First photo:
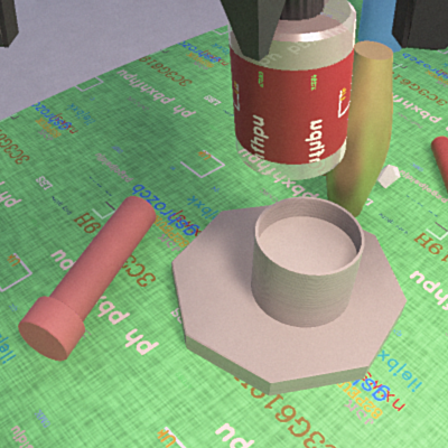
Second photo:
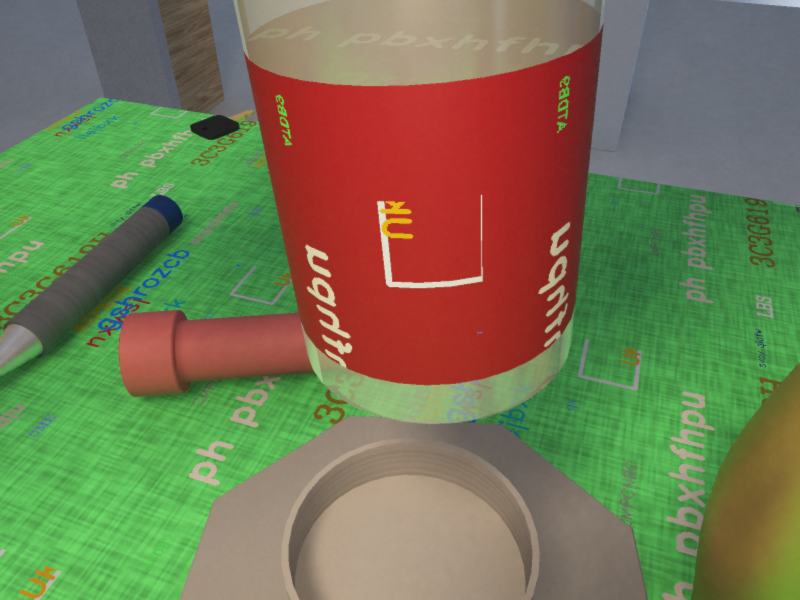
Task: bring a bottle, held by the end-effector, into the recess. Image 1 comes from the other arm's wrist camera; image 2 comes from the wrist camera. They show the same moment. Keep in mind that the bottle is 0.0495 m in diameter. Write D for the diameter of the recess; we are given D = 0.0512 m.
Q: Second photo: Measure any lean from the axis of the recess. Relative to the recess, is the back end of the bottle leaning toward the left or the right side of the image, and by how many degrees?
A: Toward the left side, 4 degrees

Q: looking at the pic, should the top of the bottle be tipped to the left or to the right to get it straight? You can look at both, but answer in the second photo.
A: right

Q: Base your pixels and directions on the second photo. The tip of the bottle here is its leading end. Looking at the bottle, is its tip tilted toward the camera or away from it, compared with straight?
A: toward

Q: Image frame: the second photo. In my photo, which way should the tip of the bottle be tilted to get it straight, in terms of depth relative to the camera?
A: Away from the camera

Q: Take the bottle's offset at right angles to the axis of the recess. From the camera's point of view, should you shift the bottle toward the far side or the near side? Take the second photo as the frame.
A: The near side

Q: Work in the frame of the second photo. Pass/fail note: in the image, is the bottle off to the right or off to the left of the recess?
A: Off to the right

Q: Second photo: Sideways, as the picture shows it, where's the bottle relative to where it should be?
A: Too far right

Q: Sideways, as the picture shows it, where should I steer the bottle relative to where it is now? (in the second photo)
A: Further left
